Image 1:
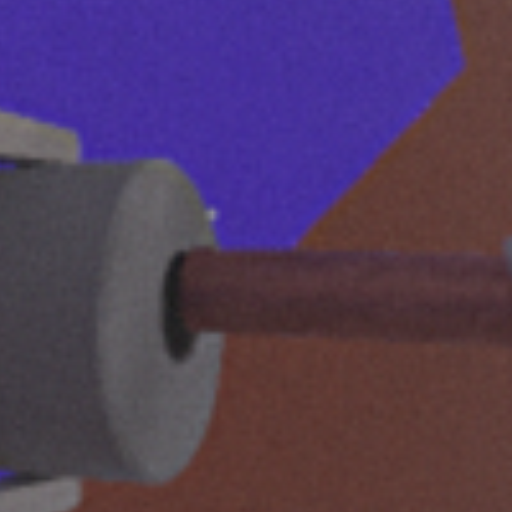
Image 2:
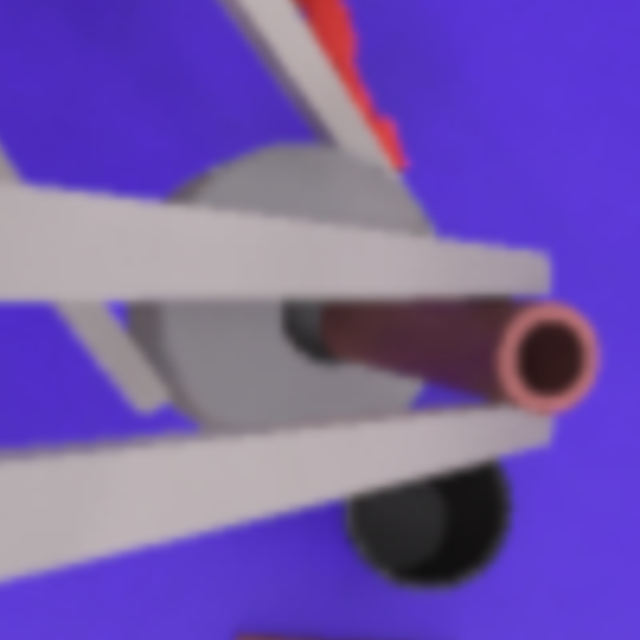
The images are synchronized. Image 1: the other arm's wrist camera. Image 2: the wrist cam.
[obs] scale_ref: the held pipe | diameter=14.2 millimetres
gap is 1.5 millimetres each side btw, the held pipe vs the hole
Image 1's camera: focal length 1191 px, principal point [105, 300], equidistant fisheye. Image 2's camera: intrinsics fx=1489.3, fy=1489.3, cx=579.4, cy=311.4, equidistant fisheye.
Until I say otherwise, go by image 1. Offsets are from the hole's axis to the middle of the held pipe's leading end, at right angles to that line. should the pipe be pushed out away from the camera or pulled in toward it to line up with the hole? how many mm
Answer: pulled in toward the camera, 4.1 mm

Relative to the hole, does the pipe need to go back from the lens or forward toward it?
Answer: Forward toward the lens, 4.1 mm.

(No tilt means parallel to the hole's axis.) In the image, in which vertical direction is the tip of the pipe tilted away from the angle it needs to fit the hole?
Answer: Up

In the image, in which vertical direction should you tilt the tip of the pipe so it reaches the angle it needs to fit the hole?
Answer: Down
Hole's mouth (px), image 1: [181, 307]
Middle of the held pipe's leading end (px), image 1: [194, 289]
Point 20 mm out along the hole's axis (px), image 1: [300, 308]
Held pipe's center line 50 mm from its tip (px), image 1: [499, 301]
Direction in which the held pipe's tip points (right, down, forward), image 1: [-0.93, -0.04, 0.37]
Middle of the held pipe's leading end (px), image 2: [360, 321]
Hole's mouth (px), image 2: [331, 310]
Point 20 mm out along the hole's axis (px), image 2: [371, 310]
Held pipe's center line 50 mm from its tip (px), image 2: [480, 344]
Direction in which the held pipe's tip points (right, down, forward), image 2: [-0.46, -0.06, 0.88]
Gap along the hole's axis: 0.6 mm
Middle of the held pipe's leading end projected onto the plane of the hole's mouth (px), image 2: [358, 321]
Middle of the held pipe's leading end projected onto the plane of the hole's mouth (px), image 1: [190, 289]

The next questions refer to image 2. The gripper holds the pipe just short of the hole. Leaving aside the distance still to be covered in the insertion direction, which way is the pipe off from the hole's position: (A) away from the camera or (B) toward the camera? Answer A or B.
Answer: A
